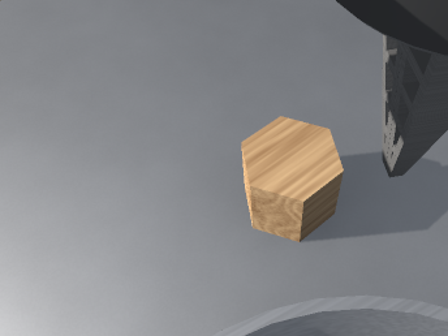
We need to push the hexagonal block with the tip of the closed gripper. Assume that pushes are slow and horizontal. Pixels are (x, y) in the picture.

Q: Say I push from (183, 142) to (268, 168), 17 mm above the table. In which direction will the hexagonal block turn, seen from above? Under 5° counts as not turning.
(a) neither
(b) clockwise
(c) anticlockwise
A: a

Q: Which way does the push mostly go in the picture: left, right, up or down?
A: right
